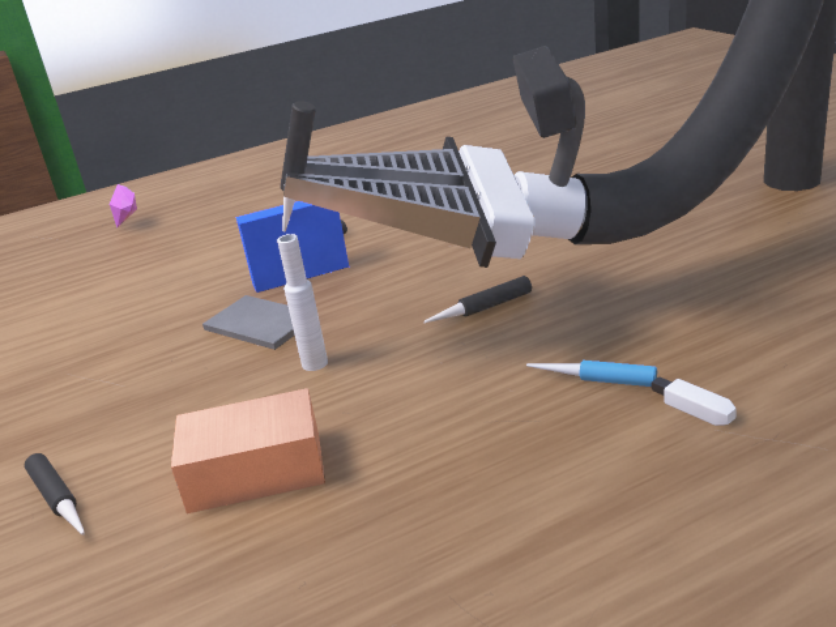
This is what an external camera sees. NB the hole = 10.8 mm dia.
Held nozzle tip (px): (284,231)
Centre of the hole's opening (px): (287,238)
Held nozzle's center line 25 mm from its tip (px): (289,199)
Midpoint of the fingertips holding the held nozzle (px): (284,176)
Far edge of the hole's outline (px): (286,235)
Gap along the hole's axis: 6 mm
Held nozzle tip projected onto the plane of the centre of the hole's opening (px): (285,238)
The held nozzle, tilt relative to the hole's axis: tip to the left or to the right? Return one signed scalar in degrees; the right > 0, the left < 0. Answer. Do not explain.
-18
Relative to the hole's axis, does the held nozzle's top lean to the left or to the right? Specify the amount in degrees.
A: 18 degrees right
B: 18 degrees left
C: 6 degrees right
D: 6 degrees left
A
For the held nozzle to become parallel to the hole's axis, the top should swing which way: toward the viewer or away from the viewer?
Away
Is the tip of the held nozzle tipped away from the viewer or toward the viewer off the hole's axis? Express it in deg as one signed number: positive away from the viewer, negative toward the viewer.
12
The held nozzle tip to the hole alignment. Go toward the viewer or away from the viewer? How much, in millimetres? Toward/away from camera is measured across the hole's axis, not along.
Unclear from this view: probably between 3 mm toward and 7 mm away. A closer look or another angle would help.
